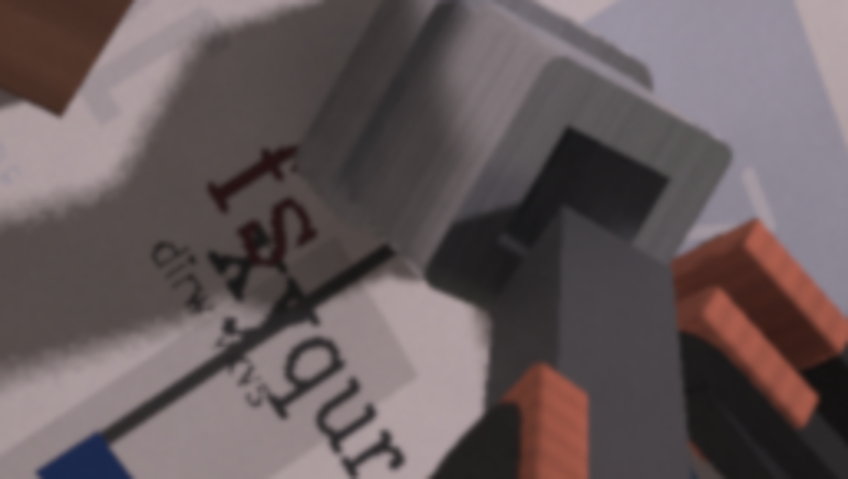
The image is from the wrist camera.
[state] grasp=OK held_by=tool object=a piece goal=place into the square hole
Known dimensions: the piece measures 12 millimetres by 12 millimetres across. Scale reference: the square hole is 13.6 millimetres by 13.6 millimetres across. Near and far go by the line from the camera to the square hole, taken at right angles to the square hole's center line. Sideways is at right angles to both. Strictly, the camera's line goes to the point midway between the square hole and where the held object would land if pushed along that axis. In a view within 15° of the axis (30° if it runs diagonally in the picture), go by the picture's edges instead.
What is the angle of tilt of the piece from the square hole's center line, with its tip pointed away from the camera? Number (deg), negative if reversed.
20
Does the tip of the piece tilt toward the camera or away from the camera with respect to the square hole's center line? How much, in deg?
20° away
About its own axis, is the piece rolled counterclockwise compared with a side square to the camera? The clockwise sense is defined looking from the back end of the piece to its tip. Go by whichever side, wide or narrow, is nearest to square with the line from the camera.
No
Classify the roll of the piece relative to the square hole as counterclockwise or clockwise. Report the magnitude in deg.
2° counterclockwise
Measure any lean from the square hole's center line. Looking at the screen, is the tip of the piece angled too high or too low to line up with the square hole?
Too high
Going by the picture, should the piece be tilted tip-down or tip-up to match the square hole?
tip-down
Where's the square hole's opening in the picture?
(583, 214)
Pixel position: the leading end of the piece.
(582, 285)
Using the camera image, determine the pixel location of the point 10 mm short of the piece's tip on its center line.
(582, 338)
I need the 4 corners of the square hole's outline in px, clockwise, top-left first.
(567, 124), (671, 178), (598, 299), (491, 251)
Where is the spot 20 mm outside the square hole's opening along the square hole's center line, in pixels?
(692, 306)
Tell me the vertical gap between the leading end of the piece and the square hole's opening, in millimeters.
4
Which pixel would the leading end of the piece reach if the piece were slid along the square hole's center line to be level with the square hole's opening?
(563, 267)
